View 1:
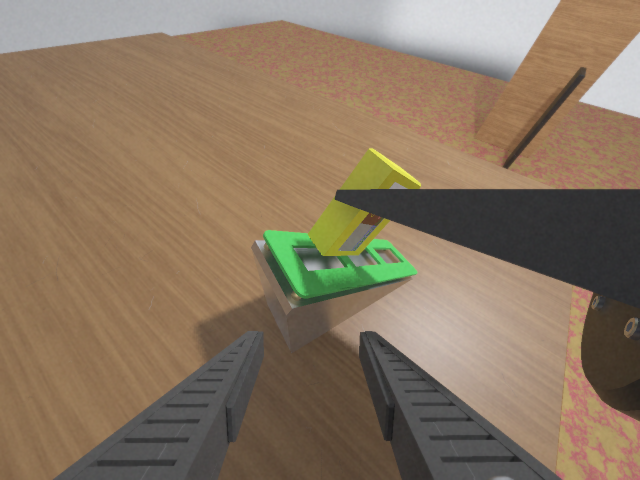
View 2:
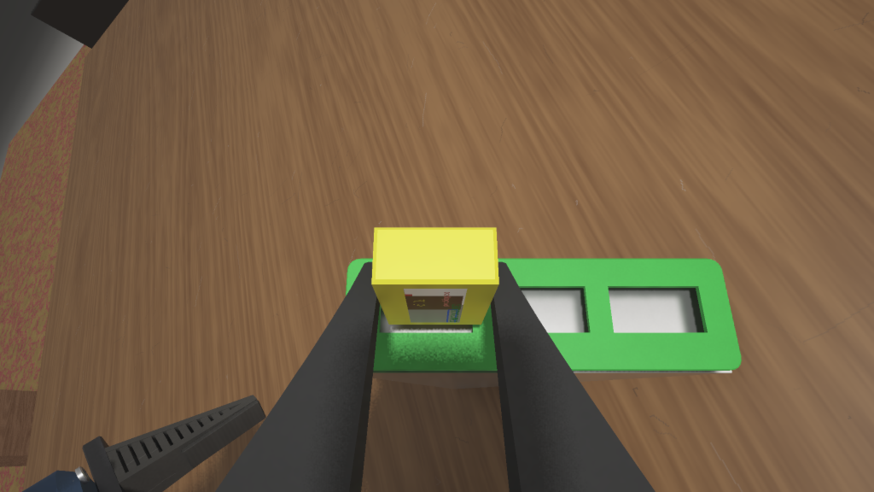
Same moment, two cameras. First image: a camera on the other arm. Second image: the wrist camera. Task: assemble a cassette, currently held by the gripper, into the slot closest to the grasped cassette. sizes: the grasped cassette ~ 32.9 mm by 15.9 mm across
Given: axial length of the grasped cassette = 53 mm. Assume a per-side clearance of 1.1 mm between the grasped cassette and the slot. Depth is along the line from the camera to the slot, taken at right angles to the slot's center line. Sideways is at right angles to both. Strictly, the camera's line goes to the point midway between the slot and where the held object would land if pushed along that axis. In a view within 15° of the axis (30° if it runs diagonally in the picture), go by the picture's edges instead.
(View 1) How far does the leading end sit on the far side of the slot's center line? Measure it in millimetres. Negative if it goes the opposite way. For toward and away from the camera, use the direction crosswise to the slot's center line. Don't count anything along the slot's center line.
+2.9
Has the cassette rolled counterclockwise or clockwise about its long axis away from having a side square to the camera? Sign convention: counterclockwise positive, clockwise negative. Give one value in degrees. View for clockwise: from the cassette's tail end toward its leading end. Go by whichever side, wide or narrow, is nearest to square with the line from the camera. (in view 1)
-29
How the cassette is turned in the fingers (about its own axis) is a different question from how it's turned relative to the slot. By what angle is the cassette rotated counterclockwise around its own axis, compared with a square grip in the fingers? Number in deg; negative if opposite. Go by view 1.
0
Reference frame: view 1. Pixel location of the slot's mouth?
(321, 256)
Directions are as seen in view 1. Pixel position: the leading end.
(333, 246)
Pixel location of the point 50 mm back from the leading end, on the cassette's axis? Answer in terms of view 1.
(394, 172)
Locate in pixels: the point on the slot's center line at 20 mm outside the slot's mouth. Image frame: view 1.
(341, 231)
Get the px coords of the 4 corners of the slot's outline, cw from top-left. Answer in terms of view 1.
(291, 245), (332, 246), (348, 267), (308, 270)
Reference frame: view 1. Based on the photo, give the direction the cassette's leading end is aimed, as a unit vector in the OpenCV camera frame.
[-0.54, 0.71, 0.46]
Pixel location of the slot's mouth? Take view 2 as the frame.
(426, 309)
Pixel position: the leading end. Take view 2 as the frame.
(435, 303)
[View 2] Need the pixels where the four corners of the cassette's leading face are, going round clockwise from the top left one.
(393, 285), (476, 285), (477, 322), (392, 322)
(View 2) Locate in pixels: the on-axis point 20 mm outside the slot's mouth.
(425, 294)
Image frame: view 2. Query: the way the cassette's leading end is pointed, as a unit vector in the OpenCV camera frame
[0.00, 0.35, 0.94]
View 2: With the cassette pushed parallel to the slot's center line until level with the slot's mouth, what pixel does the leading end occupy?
(435, 309)
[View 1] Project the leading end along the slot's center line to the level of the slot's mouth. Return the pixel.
(325, 256)
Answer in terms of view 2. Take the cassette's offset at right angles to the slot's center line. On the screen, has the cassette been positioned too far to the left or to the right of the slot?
It has been positioned too far to the right.
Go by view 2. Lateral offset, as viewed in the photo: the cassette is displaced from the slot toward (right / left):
Right
